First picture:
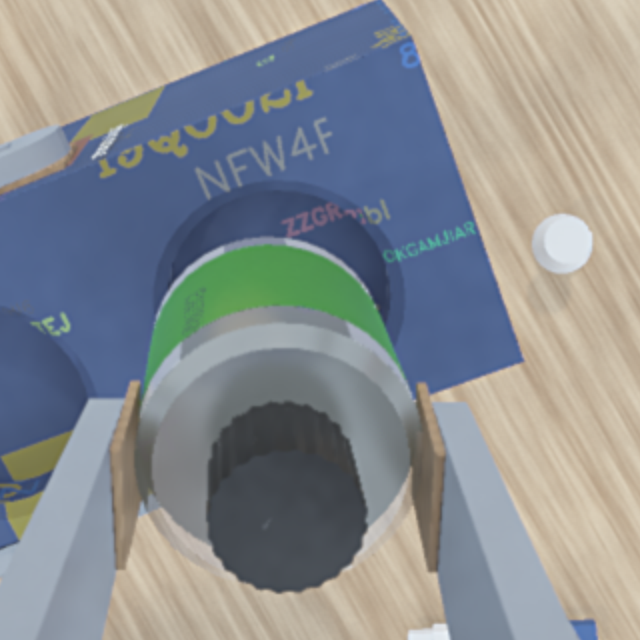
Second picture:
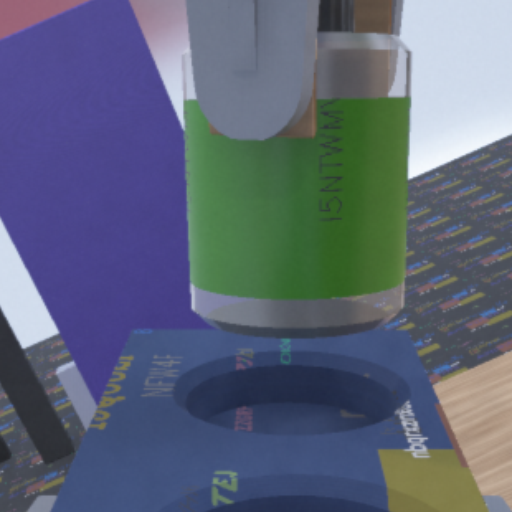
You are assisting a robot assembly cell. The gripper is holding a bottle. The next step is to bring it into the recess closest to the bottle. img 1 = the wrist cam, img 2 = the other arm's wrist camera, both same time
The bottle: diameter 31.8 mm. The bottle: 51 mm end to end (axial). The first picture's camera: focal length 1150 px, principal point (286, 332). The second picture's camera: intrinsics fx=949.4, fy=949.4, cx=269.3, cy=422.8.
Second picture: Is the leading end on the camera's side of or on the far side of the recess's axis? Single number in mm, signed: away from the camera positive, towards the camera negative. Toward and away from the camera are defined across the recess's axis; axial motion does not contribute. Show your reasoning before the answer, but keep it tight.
The second picture: leading end at (297, 316), recess at (291, 388)
The first picture: leading end at (267, 343), recess at (279, 303)
Let g be the gap along the axis, d the offset away from the second picture's camera, and s the offset to the right in the second picture
s ≈ 0.8 mm
In the second picture it looks 10.9 mm out along the axis: 0.94 g + 0.35 d = 10.9
In the first picture it looks -1.6 mm across the axis (right is positive): 0.94 d + 0.35 s = -1.6
Solving: g = 12.3 mm, d = -2.0 mm
Answer: -2.0

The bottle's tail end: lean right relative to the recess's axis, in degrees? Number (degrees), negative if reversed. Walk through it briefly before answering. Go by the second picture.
Leading end at (297, 316)
20 mm back along its center line: (296, 180)
If it were straight, that would be at (298, 181)
The difference has a component of 2.0 px left
At about 6.95 px/mm, that's 2.0 / 6.95 = 0.3 mm
Its tail end leans asin(0.3 / 20) = 1° that way, so its leading end points right
Answer: -1

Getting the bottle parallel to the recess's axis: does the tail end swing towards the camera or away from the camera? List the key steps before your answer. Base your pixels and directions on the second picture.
If it were straight, the bottle would be seen about 74° from end-on
It's seen about 77° from end-on
Its tail end leans 77 - 74 = 3° away from the camera, so its leading end points towards the camera
Answer: Towards
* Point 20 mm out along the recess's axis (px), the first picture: (278, 355)
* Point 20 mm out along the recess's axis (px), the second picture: (292, 263)
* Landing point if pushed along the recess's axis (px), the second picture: (296, 392)
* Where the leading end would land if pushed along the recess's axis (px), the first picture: (268, 312)

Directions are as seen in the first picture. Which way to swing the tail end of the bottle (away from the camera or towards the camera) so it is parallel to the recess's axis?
Away
